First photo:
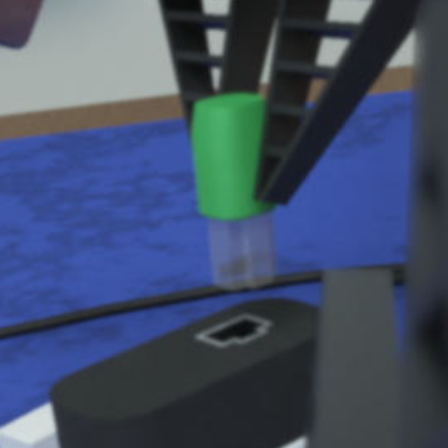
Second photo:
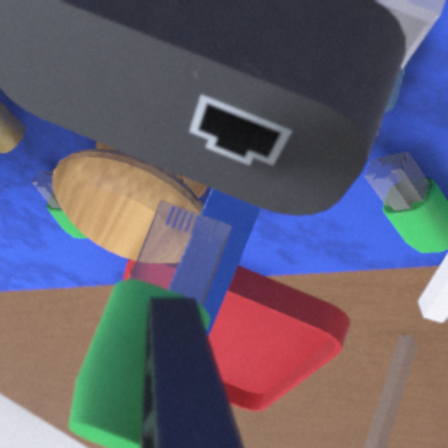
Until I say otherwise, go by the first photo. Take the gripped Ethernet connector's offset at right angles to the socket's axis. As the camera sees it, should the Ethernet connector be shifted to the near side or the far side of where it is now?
the far side
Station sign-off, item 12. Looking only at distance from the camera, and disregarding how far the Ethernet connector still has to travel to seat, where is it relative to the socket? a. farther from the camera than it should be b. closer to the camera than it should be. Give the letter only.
b
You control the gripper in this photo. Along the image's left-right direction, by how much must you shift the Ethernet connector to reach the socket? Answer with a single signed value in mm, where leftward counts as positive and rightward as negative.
+3.8 mm
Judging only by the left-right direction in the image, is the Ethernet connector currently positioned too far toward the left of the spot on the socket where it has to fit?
No
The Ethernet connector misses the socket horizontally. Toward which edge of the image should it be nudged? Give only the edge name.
left
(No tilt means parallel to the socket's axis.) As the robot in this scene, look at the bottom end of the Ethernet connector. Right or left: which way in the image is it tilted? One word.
left
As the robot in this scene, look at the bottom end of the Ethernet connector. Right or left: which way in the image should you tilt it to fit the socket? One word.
right
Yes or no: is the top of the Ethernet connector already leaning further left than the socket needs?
no
